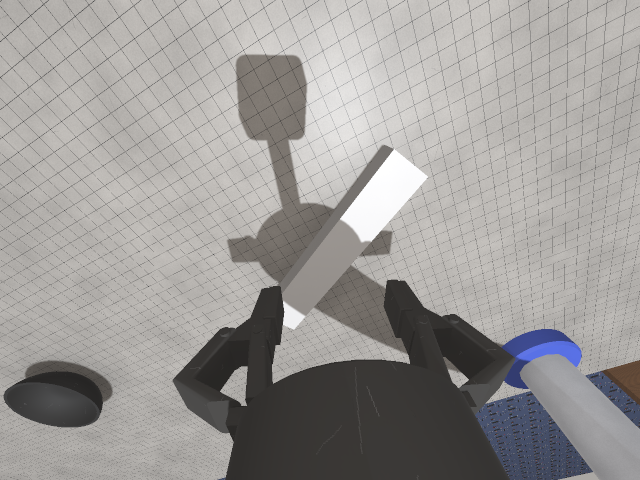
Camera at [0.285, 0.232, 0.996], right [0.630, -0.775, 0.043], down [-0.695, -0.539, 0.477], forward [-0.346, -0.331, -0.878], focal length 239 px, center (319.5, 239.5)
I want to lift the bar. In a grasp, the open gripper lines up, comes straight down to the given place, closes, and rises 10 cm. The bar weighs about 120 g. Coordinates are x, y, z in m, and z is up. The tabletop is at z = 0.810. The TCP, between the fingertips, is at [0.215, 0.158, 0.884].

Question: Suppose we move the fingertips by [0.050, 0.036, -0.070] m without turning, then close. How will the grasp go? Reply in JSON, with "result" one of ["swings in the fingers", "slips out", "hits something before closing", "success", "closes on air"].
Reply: {"result": "hits something before closing"}

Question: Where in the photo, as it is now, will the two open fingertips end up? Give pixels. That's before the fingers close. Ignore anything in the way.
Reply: [290, 171] and [373, 167]

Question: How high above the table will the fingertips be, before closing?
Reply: 0.004 m
